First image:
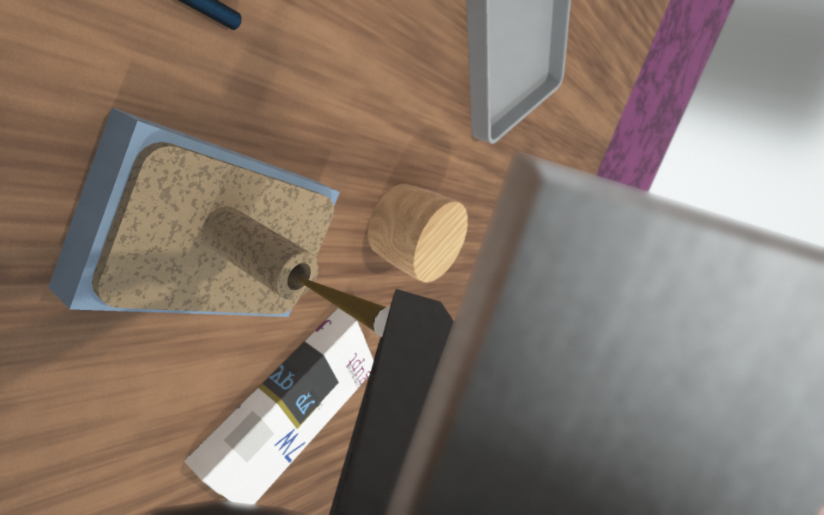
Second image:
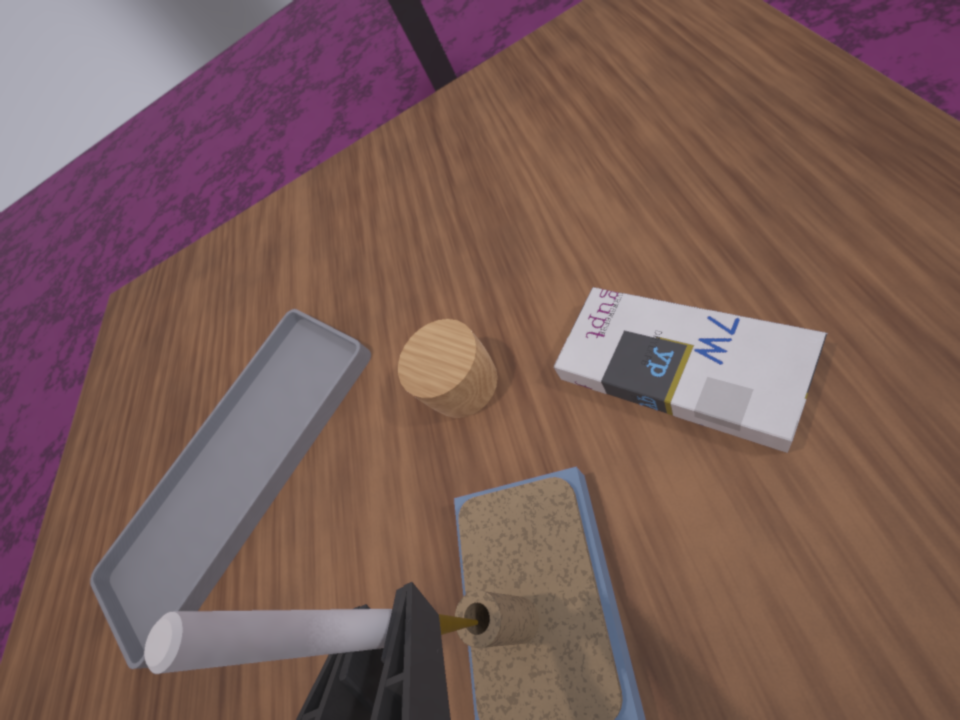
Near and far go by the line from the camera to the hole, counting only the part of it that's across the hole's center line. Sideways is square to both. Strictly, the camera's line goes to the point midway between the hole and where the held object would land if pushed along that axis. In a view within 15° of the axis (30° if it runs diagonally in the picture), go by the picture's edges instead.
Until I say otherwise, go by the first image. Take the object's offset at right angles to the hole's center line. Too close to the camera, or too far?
Too close.
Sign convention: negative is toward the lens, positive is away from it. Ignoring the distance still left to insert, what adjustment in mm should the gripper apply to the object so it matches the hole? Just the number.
1.1
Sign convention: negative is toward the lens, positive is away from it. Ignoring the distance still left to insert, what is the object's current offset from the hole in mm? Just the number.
-1.1
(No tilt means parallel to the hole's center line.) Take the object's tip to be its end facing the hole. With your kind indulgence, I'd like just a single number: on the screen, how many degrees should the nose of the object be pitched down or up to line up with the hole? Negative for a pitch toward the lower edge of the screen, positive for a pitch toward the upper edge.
+5°
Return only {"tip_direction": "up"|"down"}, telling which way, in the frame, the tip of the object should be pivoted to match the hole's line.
{"tip_direction": "up"}
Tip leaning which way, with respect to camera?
Away from the camera.
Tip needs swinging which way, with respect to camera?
Toward the camera.
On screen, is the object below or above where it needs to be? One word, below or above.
below
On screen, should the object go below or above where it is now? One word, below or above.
above
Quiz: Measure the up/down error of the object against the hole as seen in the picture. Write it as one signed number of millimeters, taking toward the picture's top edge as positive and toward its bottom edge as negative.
-0.6 mm
